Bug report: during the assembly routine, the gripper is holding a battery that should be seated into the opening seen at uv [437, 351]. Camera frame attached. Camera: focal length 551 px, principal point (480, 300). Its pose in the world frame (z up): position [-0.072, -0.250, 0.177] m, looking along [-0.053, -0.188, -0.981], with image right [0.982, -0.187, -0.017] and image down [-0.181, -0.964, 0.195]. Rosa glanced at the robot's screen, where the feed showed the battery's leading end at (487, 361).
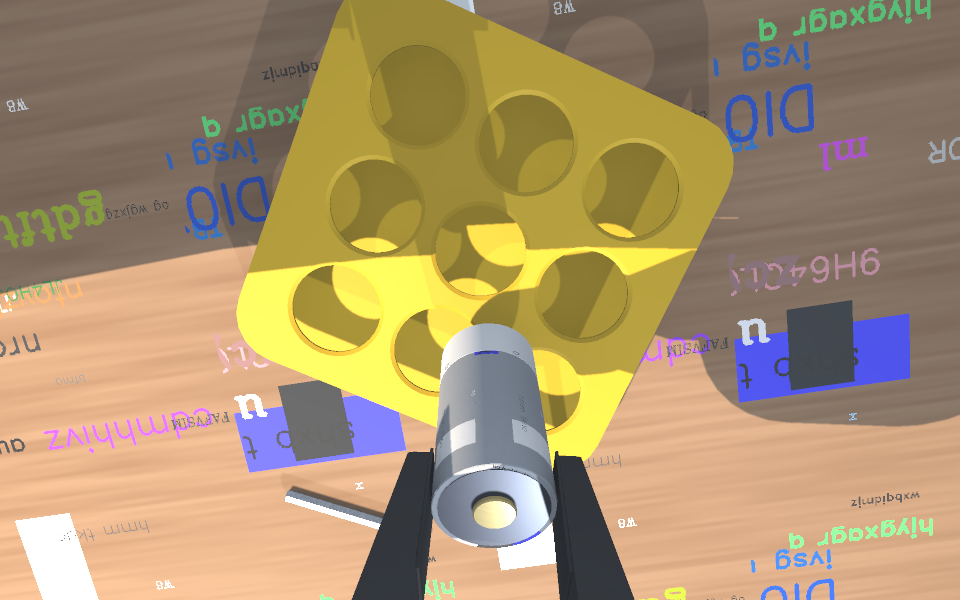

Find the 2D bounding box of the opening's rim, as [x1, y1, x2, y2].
[393, 308, 481, 393]
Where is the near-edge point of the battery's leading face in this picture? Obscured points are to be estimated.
(496, 323)
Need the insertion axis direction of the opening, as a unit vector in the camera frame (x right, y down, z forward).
[0.02, -0.19, 0.98]
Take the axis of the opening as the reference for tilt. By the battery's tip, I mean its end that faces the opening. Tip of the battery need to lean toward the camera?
No
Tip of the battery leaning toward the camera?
Yes
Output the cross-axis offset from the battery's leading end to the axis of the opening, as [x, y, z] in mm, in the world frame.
[-14.8, 2.6, 0.0]
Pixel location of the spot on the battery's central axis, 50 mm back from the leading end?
(494, 509)
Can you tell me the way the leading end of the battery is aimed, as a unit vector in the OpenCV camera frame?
[-0.02, -0.51, 0.86]
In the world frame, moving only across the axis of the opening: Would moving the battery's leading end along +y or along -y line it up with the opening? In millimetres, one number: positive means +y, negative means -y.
2.6
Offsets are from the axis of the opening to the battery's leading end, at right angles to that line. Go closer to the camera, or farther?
Farther.
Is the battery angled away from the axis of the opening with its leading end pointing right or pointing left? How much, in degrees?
left, 5 degrees
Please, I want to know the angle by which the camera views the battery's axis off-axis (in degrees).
37 degrees
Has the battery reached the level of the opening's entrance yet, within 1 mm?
no
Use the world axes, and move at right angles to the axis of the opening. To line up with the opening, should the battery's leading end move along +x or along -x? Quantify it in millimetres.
-x, 14.8 mm
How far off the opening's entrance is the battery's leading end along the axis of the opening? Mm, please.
9.7 mm
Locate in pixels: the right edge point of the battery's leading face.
(532, 366)
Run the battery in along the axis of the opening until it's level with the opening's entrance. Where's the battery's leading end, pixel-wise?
(487, 351)
